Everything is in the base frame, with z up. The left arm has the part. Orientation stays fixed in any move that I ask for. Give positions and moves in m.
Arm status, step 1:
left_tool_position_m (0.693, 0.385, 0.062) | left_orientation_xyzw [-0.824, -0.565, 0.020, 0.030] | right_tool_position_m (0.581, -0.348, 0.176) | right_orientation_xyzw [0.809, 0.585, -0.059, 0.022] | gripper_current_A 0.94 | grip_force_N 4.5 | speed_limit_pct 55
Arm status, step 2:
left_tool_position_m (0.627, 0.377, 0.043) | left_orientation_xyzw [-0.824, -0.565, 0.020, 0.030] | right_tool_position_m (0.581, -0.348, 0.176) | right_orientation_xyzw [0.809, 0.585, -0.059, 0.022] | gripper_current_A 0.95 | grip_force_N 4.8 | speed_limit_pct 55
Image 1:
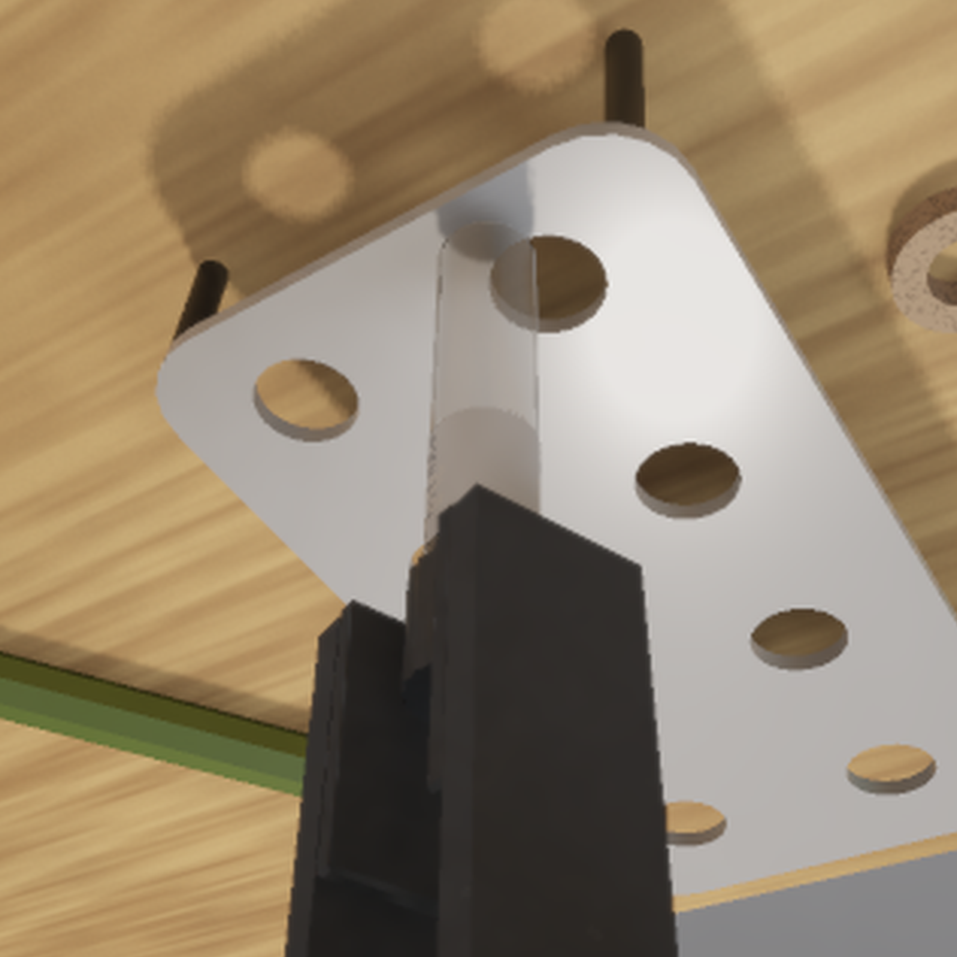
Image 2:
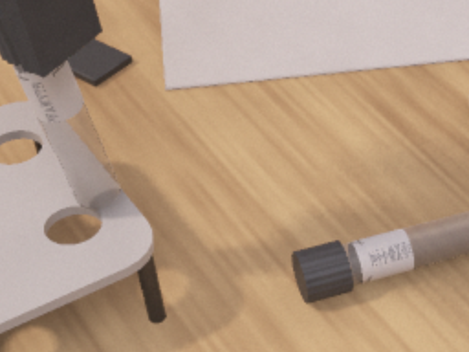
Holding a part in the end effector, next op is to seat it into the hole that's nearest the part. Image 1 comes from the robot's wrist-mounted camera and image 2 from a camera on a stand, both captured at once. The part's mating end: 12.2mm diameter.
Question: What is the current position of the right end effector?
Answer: (0.581, -0.348, 0.176)

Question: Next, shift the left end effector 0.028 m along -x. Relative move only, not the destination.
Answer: (-0.028, 0.000, 0.000)

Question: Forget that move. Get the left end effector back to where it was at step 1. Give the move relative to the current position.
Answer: (0.066, 0.008, 0.019)

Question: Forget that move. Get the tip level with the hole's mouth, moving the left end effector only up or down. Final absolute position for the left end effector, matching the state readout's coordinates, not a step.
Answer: (0.627, 0.377, 0.039)
